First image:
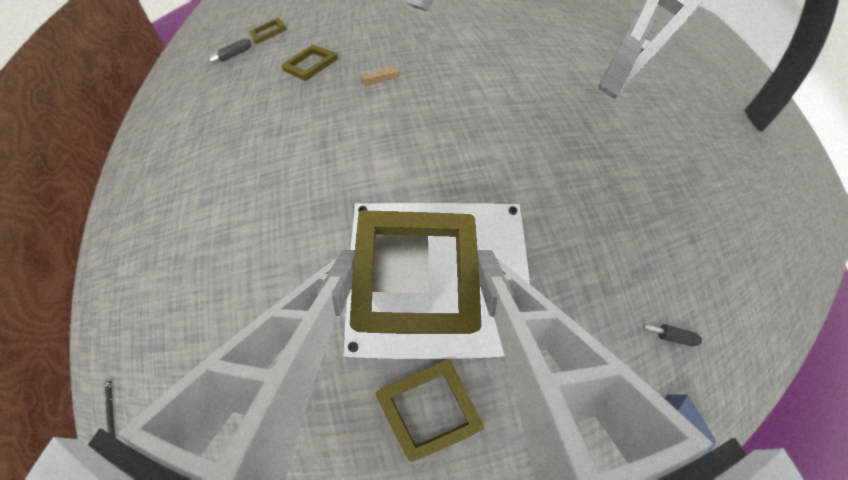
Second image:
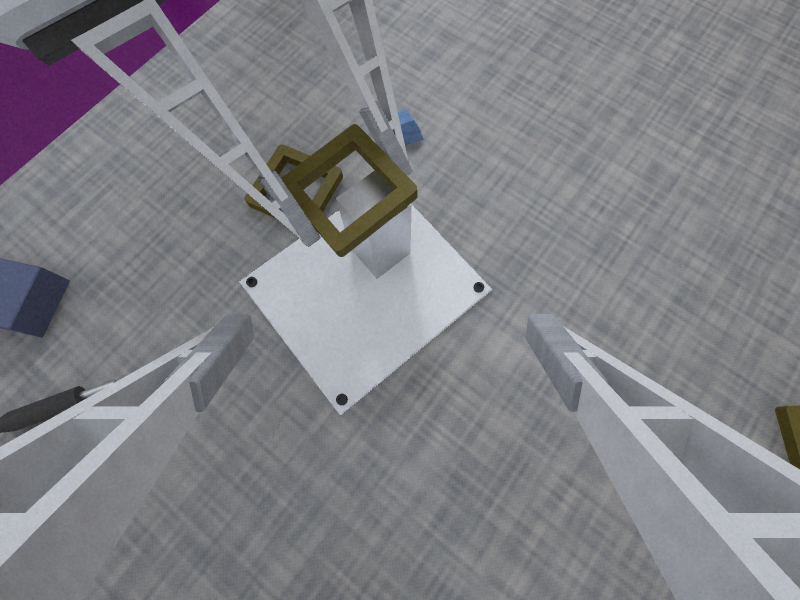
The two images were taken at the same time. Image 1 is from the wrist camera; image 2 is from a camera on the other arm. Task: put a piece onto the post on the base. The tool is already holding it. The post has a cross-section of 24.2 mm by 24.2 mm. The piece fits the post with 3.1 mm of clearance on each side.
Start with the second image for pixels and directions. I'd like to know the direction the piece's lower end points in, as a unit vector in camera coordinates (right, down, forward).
[0.07, 0.26, 0.96]
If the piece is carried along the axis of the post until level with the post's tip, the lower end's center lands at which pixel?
[351, 200]
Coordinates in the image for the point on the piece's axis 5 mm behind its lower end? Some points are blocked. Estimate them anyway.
[347, 187]
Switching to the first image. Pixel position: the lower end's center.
[415, 274]
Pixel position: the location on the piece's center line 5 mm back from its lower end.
[416, 270]
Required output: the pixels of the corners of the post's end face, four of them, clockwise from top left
[368, 233], [428, 233], [428, 292], [364, 291]
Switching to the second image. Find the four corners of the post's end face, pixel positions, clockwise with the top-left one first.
[335, 198], [377, 168], [411, 204], [369, 235]
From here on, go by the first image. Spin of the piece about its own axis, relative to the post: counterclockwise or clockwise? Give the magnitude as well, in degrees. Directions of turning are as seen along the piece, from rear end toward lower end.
0°
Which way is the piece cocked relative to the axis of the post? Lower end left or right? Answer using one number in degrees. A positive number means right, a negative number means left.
-4
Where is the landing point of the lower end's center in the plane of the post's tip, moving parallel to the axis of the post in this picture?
[416, 278]
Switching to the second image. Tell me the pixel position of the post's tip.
[373, 201]
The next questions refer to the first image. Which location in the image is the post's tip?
[396, 261]
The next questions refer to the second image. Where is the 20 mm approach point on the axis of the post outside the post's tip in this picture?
[370, 175]
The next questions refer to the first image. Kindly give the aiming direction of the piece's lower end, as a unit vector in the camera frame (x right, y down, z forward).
[-0.08, 0.39, 0.92]
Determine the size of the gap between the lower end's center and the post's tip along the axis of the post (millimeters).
5.7 mm
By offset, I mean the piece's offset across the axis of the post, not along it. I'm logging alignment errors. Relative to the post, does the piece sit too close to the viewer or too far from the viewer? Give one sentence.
It sits too close to the viewer.
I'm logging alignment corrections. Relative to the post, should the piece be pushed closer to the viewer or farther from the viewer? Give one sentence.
It should be pushed farther from the viewer.
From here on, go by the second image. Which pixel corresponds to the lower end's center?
[349, 193]
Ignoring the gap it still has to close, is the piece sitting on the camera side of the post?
No
